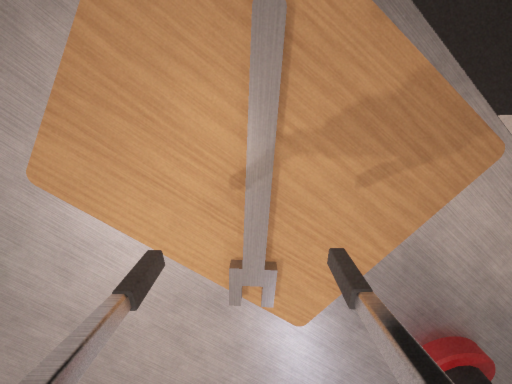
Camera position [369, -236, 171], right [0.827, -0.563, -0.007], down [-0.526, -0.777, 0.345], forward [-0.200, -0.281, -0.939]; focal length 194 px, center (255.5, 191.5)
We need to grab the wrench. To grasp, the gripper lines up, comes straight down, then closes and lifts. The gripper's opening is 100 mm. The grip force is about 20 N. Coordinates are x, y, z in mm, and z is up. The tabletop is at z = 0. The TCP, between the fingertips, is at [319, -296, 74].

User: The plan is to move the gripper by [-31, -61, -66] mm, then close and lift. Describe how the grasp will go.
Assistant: It swings in the fingers, since they grip too far from its center of mass.
